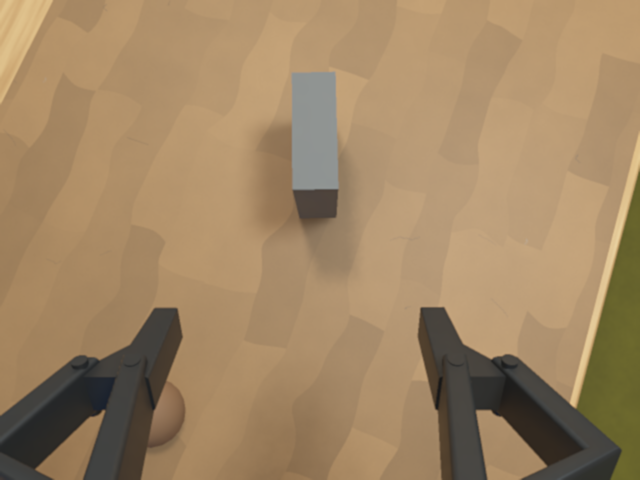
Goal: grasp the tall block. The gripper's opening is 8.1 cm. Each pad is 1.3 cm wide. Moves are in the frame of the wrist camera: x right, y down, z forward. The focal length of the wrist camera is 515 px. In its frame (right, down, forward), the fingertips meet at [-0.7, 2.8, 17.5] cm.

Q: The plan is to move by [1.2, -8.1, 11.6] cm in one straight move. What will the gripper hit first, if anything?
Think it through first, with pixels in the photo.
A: Path of the gripper's tip: [299, 322] to [328, 146]
Height above the table: 12.5 cm to 2.6 cm
Nothing is in the way.
Answer: Nothing

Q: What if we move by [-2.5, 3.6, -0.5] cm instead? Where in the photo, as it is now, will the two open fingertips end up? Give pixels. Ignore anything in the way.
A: [101, 433] and [345, 433]

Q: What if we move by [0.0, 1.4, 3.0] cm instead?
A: [200, 347] and [404, 346]

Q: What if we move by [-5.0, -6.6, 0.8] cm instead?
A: [47, 135] and [274, 133]

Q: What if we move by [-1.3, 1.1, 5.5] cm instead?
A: [184, 326] and [364, 326]

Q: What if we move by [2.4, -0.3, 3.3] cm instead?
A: [262, 302] and [462, 302]

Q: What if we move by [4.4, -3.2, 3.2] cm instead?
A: [310, 230] and [512, 229]
